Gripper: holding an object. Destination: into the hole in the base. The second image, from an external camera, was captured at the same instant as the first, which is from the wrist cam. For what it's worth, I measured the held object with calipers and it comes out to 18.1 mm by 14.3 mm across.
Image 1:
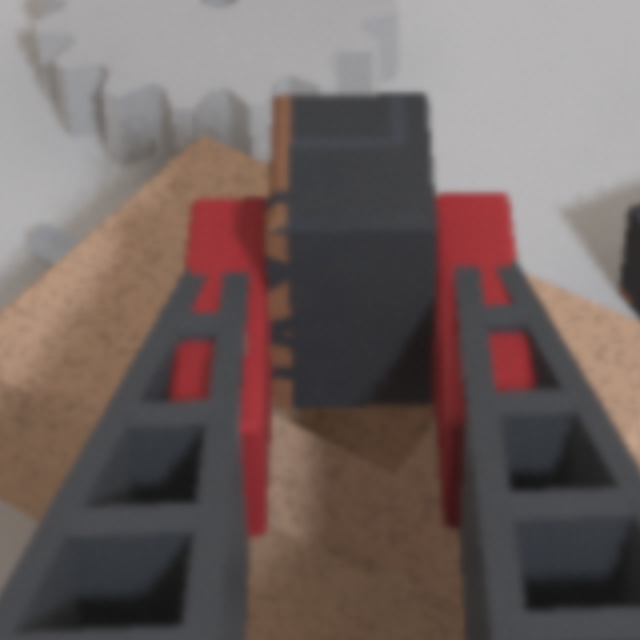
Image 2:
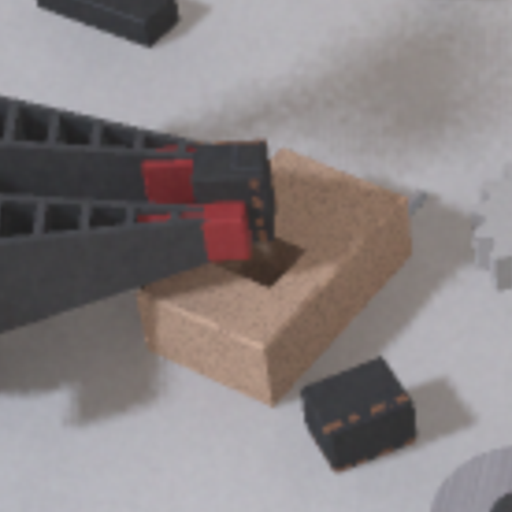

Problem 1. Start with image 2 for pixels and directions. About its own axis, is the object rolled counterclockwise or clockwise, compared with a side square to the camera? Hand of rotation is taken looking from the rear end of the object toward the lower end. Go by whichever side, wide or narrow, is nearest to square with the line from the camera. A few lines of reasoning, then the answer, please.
Across its lower end, its midline runs from [208, 227] to [272, 224]
Square to the camera, that would run from [208, 231] to [271, 221]
So it's rolled about 9° clockwise
So: clockwise

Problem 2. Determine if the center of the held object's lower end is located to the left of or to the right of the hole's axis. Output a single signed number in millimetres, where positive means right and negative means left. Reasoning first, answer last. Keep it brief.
Lower end at [240, 226], hole at [257, 255]
Gap along the axis ≈ 8.3 mm
Pushed straight in, it lands at [243, 249]
Its miss has a component of 12.4 px left
Scale that way ≈ 3.92 px/mm
Offset = 12.4 / 3.92 = 3.2 mm
So: -3.2

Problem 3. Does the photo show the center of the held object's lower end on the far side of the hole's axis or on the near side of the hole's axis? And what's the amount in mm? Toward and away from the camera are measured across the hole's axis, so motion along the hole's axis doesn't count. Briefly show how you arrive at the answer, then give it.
Image 2: lower end at [240, 226], hole at [257, 255]
Image 1: lower end at [353, 339], hole at [378, 370]
Let g be the gap along the axis, d the offset away from image 2's camera, and s the offset to the right in image 2
s ≈ -3.2 mm
In image 2 it looks 8.1 mm out along the axis: 0.72 g + 0.69 d = 8.1
In image 1 it looks -2.4 mm across the axis (right is positive): -0.98 d - 0.17 s = -2.4
Solving: g = 8.4 mm, d = 3.0 mm
So: far side, 3.0 mm

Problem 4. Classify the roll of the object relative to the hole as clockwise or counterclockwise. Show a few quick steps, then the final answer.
Across its lower end, its midline runs from [208, 227] to [272, 224]
Matched to the hole, that would run from [214, 215] to [265, 237]
So it's rolled about 34° counterclockwise
So: counterclockwise

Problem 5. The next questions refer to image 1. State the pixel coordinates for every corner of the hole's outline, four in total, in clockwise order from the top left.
[365, 279], [498, 338], [393, 475], [252, 404]

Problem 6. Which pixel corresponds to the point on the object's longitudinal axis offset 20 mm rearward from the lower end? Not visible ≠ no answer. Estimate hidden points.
[351, 178]

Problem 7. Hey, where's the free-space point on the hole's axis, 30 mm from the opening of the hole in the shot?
[379, 137]

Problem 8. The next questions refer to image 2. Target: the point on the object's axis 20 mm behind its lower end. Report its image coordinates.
[230, 167]

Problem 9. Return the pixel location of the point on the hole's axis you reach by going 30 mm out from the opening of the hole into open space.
[243, 168]

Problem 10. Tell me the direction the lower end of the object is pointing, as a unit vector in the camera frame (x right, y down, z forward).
[0.07, 0.69, 0.72]

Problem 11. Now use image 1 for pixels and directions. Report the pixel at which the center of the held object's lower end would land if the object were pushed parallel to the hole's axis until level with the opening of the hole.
[353, 399]
